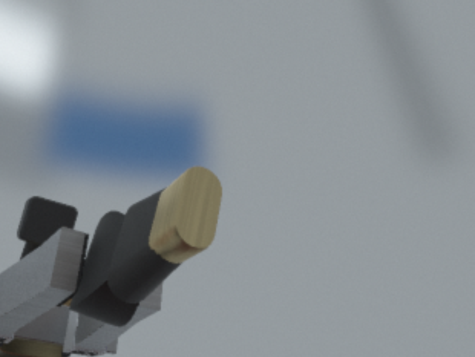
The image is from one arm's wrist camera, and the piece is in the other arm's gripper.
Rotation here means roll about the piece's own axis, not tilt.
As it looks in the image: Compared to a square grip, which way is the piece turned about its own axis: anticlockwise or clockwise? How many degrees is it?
Clockwise, 8°

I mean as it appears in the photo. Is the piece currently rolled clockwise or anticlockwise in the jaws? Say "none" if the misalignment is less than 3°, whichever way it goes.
Clockwise

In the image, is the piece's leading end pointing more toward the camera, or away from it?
Toward

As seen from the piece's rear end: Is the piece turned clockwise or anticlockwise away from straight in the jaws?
Anticlockwise

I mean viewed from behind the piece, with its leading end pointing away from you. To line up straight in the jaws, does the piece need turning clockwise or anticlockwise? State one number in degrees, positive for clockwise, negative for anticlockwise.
8
